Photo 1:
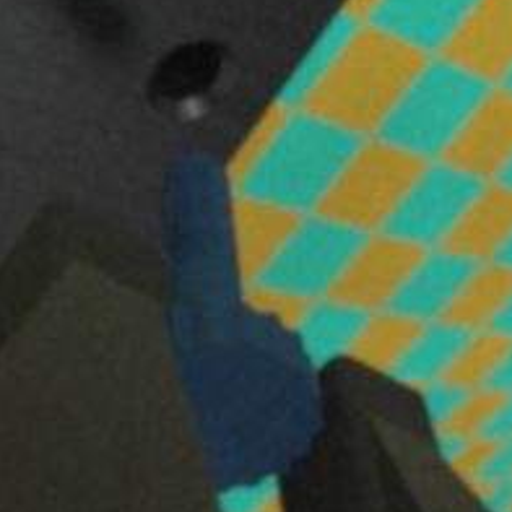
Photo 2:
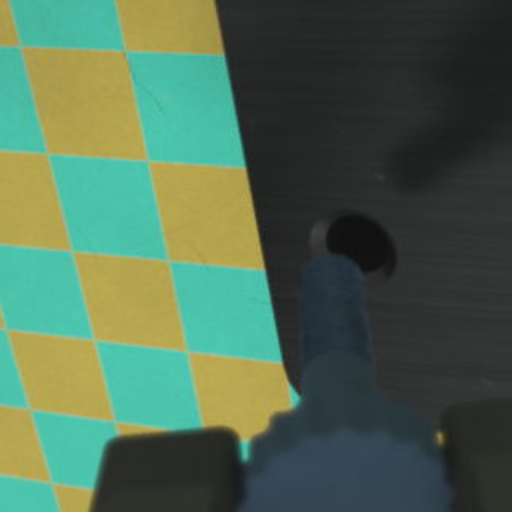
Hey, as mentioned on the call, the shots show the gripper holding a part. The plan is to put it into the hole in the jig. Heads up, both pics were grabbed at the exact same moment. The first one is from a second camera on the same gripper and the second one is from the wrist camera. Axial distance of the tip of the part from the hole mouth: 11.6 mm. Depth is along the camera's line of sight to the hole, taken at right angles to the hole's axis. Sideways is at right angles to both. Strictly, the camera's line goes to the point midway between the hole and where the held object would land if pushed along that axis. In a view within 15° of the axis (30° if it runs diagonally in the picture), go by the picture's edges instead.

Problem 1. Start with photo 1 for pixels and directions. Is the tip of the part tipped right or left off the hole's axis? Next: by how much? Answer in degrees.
right, 13 degrees
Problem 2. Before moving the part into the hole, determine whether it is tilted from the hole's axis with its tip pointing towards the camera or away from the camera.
away
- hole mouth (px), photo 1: (192, 80)
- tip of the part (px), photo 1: (196, 180)
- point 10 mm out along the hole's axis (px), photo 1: (232, 145)
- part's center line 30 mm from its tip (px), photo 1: (214, 413)
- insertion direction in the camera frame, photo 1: [-0.45, -0.58, 0.68]
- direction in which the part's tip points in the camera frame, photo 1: [-0.14, -0.43, 0.89]
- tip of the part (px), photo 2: (331, 280)
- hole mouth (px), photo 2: (353, 250)
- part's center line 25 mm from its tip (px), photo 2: (344, 458)
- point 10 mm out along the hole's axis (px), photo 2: (317, 302)
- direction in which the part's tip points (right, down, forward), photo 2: [-0.14, -0.43, 0.89]
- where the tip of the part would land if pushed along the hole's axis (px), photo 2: (372, 221)
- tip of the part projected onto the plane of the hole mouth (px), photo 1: (152, 102)
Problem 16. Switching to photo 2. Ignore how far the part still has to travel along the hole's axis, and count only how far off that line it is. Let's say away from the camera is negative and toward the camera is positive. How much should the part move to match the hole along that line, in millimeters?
-4.4 mm
